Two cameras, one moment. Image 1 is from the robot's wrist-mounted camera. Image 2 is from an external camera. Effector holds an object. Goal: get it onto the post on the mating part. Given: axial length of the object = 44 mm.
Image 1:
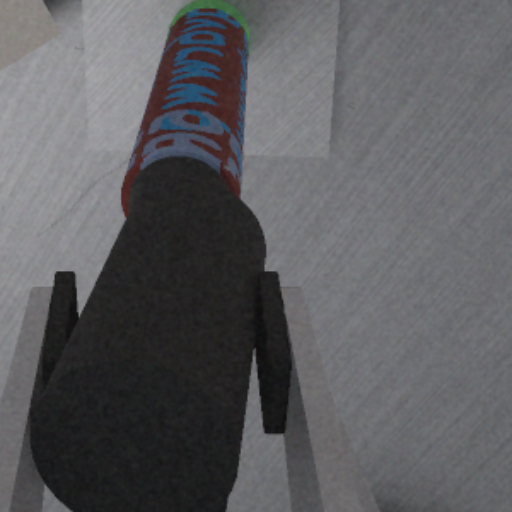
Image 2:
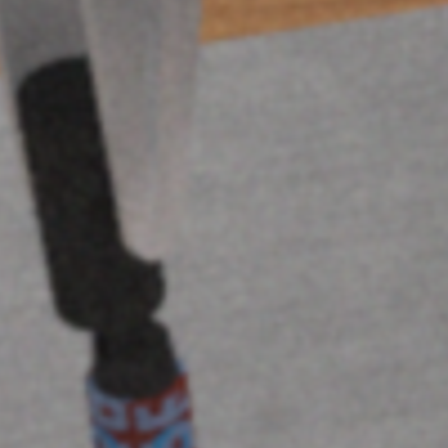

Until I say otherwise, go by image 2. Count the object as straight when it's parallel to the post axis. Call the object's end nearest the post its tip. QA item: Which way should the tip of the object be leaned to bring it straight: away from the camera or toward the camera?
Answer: The tip should be leaned 5° toward the camera.

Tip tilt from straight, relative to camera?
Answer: 5° away from the camera.
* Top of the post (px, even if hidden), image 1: [172, 244]
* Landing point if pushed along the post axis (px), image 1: [194, 237]
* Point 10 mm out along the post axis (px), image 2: [121, 266]
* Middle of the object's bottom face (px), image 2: [109, 297]
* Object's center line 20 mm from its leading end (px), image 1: [171, 322]
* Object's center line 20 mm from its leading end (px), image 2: [94, 206]
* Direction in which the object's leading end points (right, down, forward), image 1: [0.15, -0.37, 0.92]
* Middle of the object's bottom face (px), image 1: [192, 248]
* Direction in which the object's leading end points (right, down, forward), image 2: [0.11, 0.73, 0.67]
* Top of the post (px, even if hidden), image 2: [127, 314]

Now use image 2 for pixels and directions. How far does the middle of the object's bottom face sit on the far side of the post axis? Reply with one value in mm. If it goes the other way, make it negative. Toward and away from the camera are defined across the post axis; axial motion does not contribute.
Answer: 1.8

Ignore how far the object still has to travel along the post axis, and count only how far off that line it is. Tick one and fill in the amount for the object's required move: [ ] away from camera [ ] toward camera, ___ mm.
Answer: Toward camera, 1.8 mm
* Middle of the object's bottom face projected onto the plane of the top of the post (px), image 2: [111, 310]

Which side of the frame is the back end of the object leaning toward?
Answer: Left

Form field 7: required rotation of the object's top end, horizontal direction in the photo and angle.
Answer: Right, 2°
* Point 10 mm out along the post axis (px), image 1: [165, 282]

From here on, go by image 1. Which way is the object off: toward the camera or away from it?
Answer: Toward the camera, 1.6 mm.

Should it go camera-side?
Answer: No.
